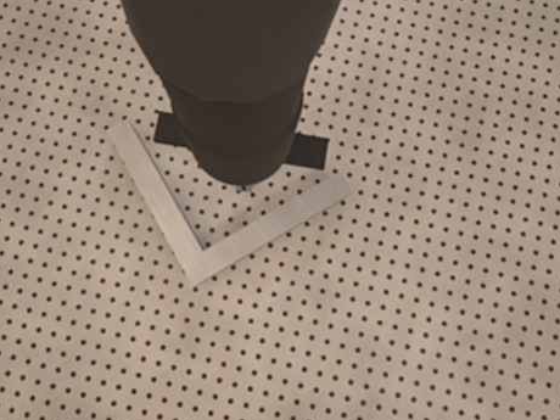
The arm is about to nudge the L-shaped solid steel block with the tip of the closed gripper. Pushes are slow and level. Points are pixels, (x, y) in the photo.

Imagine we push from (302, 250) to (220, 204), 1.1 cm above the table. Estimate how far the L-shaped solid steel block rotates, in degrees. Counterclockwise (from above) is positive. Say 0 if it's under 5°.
10
